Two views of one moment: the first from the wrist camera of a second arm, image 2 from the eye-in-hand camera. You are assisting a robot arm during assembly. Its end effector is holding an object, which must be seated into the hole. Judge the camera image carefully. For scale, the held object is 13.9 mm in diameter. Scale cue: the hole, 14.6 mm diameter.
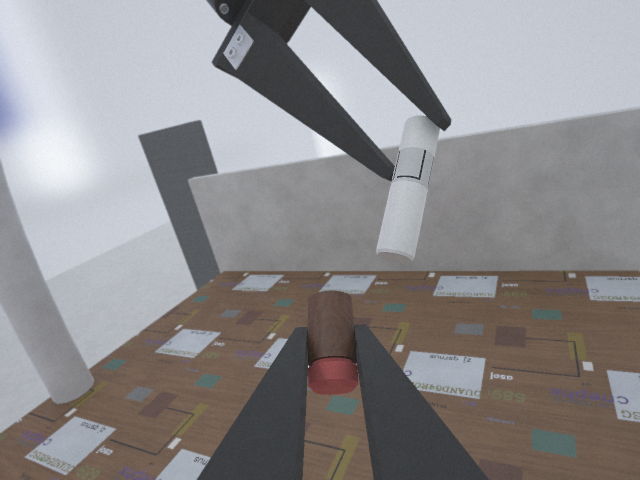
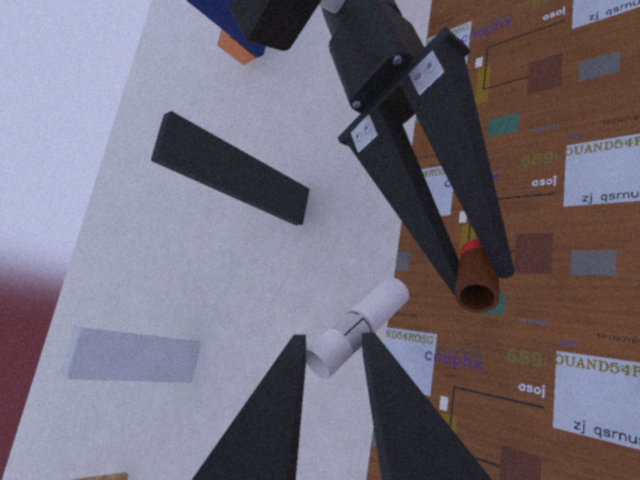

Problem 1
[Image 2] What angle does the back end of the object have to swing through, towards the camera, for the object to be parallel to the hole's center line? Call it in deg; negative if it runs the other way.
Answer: 0.9
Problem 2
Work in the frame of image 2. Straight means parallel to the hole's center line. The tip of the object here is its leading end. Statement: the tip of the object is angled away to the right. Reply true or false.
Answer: true
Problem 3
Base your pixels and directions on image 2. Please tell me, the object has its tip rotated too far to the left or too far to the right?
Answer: Too far to the right.
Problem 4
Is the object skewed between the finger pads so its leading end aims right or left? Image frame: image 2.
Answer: Right
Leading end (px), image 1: [394, 257]
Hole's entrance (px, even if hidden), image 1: [329, 300]
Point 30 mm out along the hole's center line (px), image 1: [326, 239]
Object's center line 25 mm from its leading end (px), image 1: [407, 195]
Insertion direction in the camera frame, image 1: [0.04, 0.85, -0.52]
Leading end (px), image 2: [397, 289]
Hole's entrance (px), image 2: [476, 297]
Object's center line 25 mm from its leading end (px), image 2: [364, 320]
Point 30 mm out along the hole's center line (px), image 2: [474, 348]
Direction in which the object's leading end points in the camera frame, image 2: [0.67, -0.47, 0.57]
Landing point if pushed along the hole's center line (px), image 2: [398, 283]
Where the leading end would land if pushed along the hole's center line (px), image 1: [395, 267]
